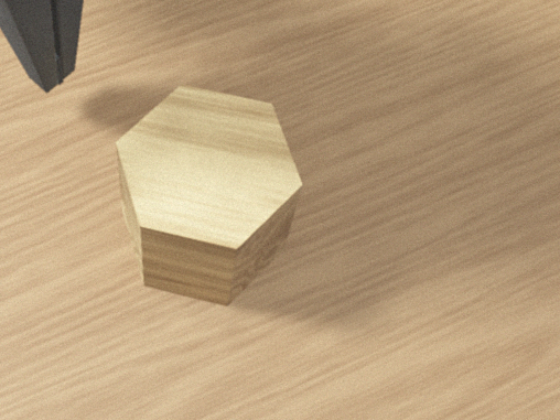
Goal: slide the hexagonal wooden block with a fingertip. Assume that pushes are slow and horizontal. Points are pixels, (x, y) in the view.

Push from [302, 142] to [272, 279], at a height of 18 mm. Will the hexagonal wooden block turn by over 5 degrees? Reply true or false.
true
